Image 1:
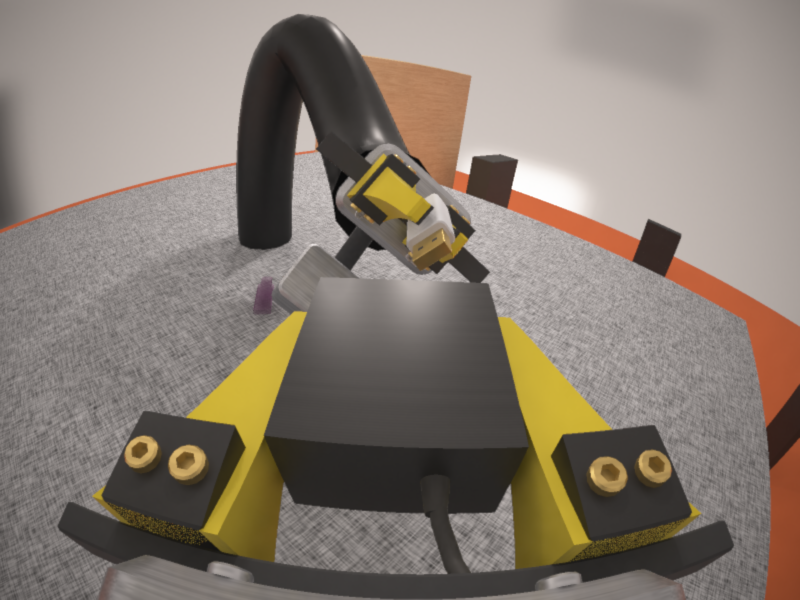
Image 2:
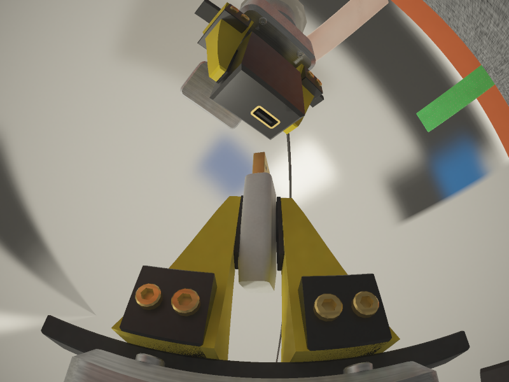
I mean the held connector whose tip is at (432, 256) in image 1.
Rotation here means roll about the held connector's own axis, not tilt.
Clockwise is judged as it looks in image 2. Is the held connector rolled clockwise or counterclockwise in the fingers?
counterclockwise
